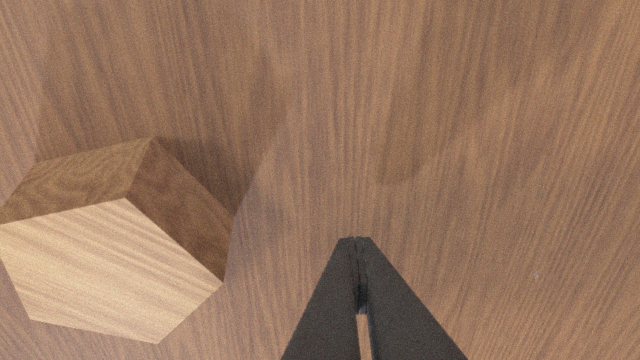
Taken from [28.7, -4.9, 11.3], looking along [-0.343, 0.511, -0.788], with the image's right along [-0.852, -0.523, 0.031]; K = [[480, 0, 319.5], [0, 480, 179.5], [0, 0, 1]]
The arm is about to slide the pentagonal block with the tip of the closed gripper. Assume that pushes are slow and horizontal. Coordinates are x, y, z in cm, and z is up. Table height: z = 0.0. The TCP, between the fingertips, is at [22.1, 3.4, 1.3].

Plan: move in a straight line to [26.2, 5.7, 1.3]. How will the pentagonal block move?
It slides along with almost no turn.

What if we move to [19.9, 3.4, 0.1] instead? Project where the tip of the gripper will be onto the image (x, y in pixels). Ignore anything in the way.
[403, 246]

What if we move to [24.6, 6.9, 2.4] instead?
[224, 320]
